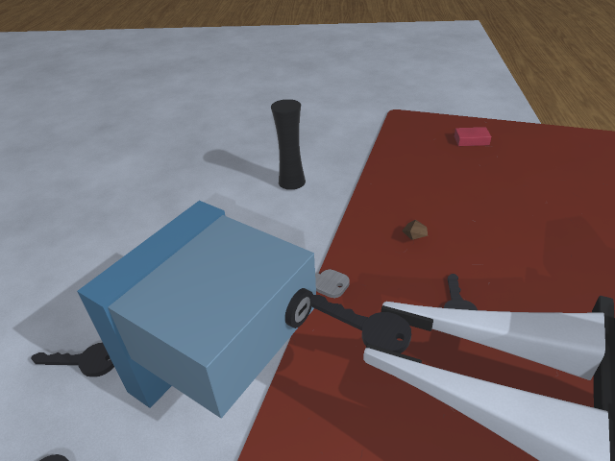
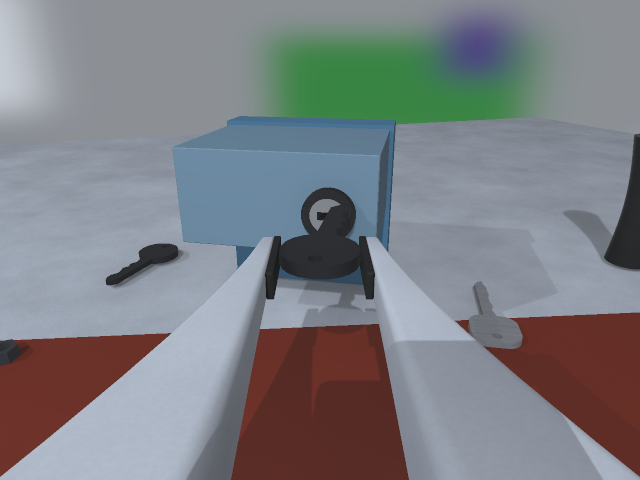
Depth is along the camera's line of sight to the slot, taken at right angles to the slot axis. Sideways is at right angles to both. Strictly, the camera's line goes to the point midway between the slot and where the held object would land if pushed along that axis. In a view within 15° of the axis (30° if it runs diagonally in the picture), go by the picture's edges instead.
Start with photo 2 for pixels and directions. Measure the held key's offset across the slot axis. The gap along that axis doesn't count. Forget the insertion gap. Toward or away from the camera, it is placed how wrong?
Too much toward the camera
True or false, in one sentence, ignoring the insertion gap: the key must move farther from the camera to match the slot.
True, it must move farther from the camera.
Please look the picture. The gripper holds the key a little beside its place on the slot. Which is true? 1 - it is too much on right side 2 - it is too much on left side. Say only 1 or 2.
1
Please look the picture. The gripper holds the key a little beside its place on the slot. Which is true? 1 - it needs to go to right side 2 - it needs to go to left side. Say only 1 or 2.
2
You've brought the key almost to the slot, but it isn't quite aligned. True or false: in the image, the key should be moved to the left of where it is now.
True
